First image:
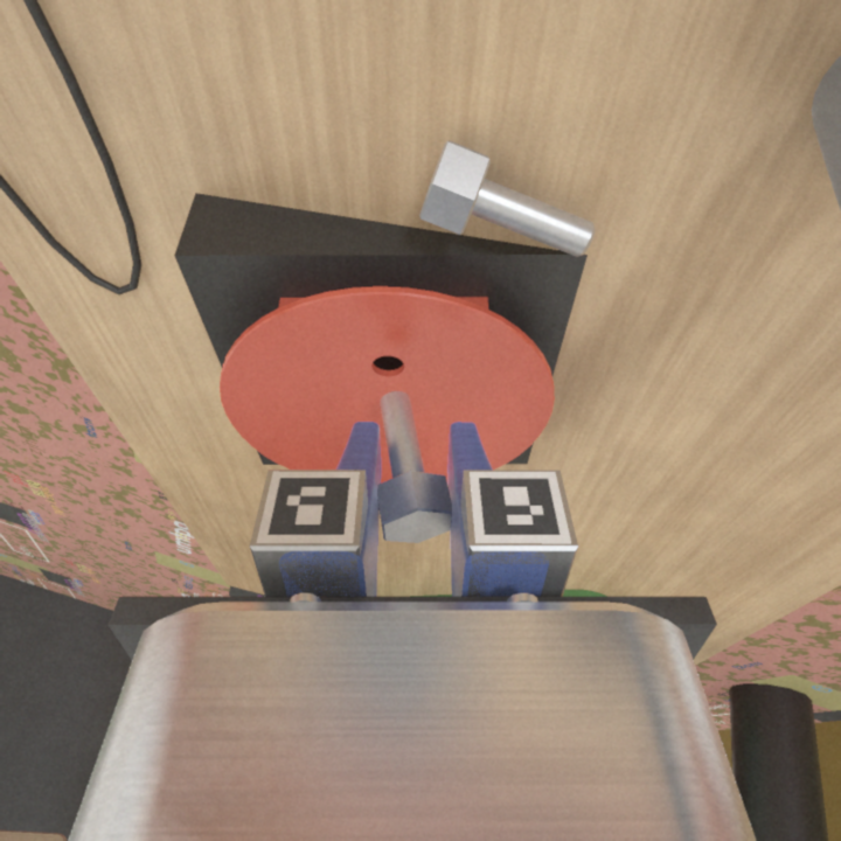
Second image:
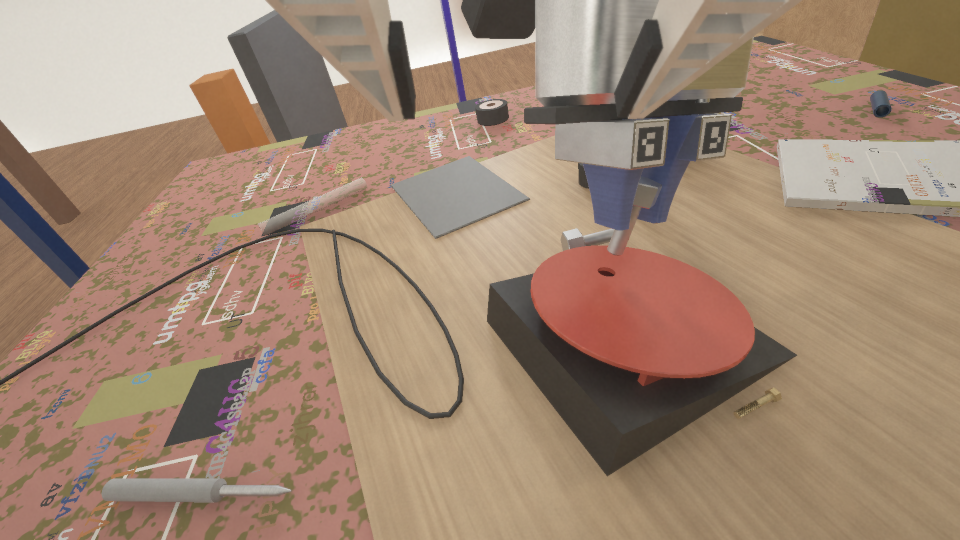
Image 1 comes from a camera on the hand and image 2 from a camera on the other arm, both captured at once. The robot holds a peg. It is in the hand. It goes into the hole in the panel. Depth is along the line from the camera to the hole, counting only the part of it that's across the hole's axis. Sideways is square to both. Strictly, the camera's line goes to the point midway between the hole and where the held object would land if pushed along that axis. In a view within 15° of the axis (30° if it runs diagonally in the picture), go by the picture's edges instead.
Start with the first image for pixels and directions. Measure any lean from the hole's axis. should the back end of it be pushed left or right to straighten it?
left
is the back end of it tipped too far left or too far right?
right
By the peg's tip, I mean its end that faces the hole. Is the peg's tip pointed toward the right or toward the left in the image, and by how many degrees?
Toward the left, 10°
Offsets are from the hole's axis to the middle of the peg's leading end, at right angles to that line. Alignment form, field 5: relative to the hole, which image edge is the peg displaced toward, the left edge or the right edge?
Right edge
